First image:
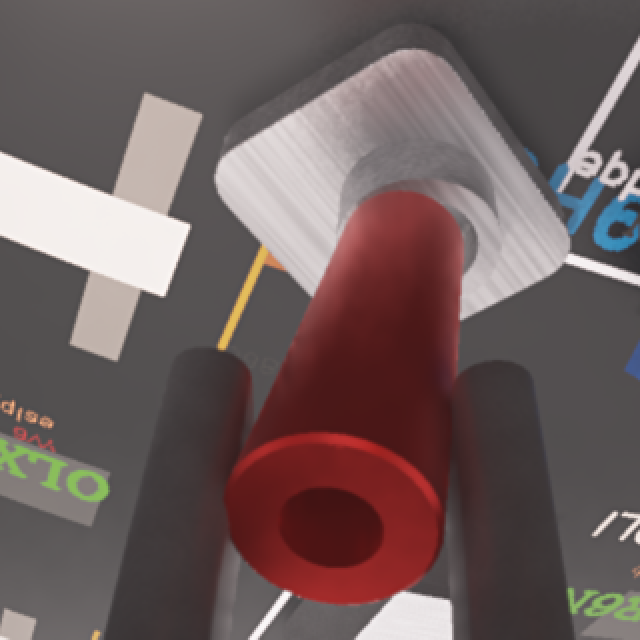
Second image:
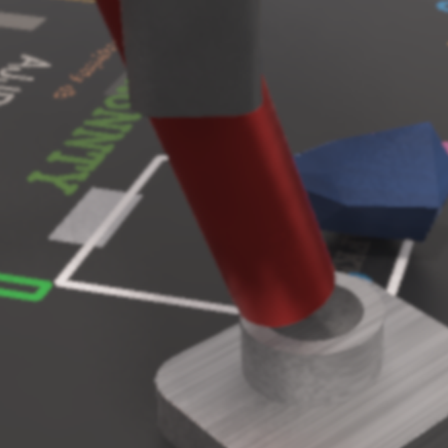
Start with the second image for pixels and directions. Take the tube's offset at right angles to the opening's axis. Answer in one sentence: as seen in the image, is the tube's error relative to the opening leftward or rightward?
Its error is leftward.
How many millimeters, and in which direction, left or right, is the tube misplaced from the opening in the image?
5.9 mm, left
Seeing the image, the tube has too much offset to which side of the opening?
The left
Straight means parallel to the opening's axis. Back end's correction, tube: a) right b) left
a
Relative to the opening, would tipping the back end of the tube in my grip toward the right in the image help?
Yes
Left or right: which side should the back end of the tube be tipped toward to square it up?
Right
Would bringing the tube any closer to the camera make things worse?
Yes
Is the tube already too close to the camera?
Yes
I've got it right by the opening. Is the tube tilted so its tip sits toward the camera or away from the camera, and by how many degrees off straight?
Tip away from the camera, 8.3°
